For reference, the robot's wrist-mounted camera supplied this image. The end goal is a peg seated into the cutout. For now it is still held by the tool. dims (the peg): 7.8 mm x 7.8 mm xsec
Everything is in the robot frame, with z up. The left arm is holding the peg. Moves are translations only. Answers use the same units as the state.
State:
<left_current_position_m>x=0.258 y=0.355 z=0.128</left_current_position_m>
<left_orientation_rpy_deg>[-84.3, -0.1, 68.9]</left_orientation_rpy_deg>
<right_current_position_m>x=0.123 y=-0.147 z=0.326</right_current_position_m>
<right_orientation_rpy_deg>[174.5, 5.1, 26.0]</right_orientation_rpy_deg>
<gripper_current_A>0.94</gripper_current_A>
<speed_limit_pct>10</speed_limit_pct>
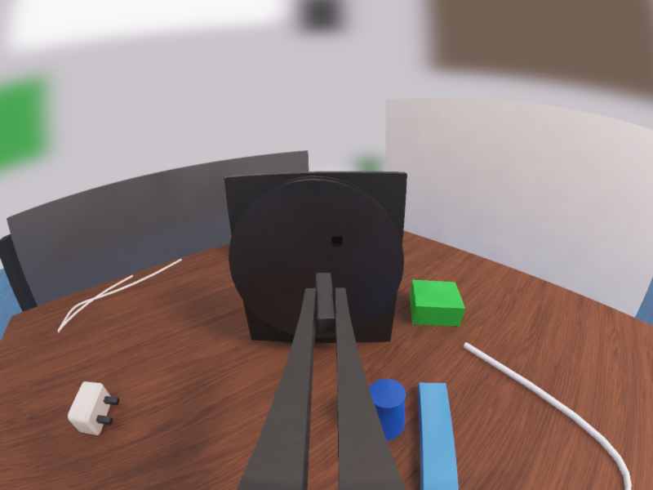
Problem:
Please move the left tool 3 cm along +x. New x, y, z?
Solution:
x=0.288 y=0.355 z=0.128
